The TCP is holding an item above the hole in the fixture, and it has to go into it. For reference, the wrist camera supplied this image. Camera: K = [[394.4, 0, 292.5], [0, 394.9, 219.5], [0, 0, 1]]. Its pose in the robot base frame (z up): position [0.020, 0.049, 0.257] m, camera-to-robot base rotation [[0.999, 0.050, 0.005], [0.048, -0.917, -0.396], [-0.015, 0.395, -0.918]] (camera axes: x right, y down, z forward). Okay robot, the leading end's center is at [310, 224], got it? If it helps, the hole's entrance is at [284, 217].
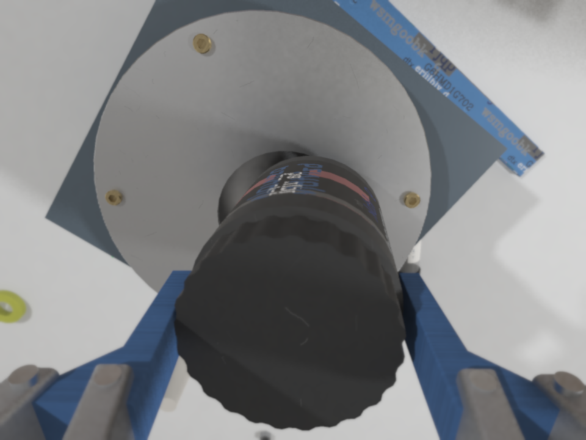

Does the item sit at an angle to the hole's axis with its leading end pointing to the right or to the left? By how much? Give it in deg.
right, 6.1 degrees

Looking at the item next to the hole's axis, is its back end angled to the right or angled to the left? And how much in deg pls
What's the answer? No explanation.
left, 6.1 degrees

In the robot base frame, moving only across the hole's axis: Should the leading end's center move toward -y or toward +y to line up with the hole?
-y

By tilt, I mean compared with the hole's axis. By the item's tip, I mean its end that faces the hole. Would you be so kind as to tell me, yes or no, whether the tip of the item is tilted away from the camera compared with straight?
Yes

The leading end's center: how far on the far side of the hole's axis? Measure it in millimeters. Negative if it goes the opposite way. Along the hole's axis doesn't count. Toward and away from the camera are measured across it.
-1.6

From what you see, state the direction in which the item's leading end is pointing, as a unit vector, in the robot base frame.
[0.11, -0.04, -0.99]

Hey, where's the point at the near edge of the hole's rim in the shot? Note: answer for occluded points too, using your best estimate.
[284, 150]

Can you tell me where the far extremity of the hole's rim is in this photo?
[285, 275]

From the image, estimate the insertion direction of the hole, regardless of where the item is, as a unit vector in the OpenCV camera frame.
[0.01, -0.40, 0.92]

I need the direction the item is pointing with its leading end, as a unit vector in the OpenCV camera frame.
[0.12, -0.36, 0.93]

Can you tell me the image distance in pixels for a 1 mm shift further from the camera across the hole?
2.2

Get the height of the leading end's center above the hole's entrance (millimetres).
10.2 mm

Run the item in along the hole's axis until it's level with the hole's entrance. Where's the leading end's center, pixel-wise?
[310, 214]
